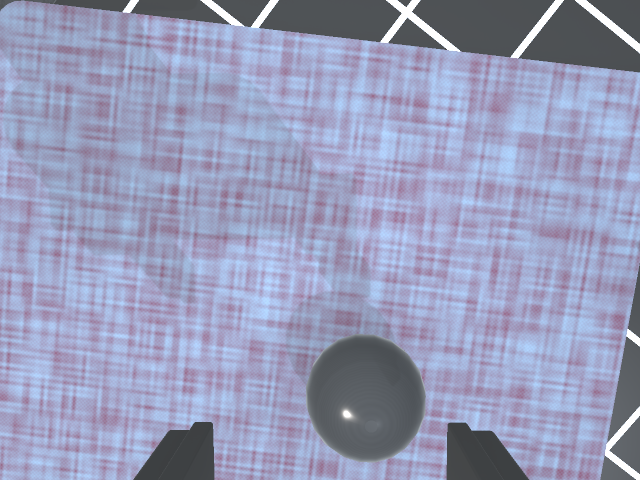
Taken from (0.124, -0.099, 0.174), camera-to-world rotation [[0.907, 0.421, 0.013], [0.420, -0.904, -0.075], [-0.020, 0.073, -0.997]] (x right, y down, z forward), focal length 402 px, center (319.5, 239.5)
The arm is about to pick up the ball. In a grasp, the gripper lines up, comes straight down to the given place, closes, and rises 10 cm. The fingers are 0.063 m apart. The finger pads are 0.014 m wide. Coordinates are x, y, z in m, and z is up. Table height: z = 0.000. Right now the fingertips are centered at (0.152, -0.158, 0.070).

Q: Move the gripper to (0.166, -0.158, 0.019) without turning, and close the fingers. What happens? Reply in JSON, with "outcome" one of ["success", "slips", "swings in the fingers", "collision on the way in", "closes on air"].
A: {"outcome": "success"}

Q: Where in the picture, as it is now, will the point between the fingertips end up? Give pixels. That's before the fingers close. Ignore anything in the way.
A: (359, 391)

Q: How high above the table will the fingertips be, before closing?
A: 0.019 m

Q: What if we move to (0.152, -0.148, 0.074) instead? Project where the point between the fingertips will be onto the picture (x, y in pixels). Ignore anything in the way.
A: (346, 427)

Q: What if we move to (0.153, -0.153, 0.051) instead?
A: (338, 404)

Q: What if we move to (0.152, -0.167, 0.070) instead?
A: (315, 479)

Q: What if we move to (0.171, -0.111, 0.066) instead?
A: (464, 325)

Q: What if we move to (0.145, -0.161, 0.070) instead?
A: (300, 451)

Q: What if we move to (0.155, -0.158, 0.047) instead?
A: (339, 414)
